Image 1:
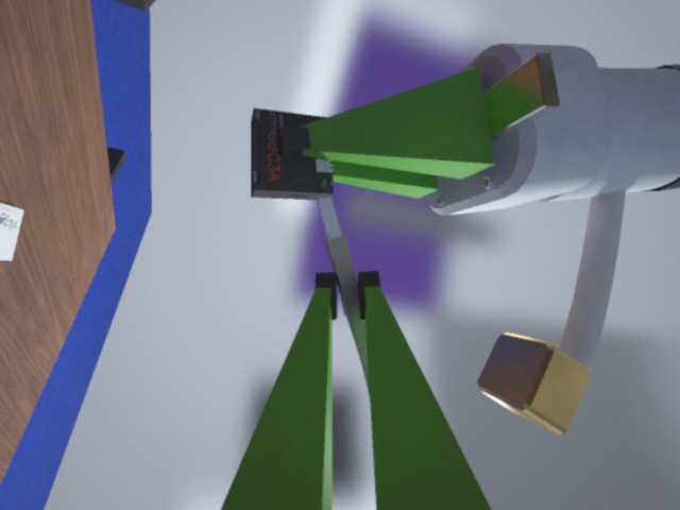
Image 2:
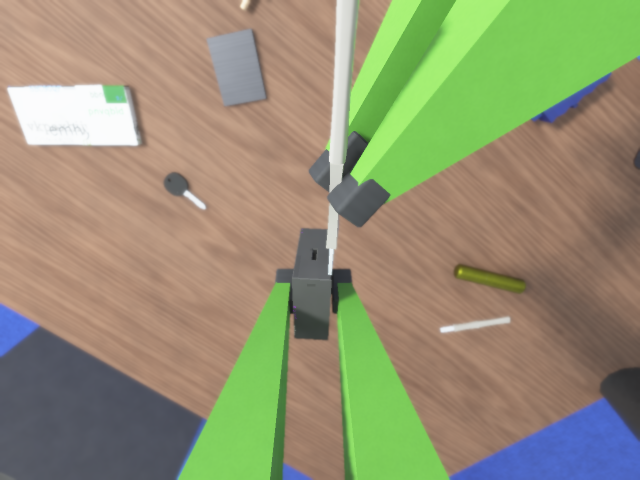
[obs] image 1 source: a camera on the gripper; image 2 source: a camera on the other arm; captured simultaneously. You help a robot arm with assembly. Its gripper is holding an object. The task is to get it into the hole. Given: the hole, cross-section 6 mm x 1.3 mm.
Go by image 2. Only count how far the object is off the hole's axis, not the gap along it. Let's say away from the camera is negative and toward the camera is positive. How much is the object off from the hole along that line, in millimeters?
+9 mm

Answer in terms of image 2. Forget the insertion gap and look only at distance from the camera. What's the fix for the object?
Move it away from the camera.

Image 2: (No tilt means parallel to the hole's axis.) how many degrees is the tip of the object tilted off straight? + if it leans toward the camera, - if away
-15°

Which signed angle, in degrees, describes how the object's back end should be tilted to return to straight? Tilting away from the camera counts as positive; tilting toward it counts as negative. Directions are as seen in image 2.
+15°

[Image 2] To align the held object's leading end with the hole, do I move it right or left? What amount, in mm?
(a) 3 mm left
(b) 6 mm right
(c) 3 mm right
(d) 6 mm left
d

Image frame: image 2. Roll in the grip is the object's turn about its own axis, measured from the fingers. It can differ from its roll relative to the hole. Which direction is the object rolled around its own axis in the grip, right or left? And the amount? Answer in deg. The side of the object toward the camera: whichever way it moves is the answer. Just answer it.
Left, 26°
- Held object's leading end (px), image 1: (323, 198)
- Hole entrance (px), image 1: (296, 195)
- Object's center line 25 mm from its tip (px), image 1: (341, 262)
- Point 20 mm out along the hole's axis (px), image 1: (297, 247)
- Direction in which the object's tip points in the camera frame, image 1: [-0.27, -0.96, 0.02]
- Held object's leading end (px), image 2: (330, 267)
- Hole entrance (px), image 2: (314, 254)
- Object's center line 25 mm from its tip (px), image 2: (334, 214)
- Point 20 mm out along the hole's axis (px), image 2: (315, 204)
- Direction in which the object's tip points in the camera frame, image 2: [0.00, 0.66, 0.75]
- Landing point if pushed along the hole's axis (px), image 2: (330, 272)
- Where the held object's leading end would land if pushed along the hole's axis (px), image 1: (323, 193)

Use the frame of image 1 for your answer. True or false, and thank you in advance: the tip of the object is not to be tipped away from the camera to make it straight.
False

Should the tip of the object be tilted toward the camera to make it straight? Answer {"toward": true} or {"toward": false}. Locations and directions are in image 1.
{"toward": false}
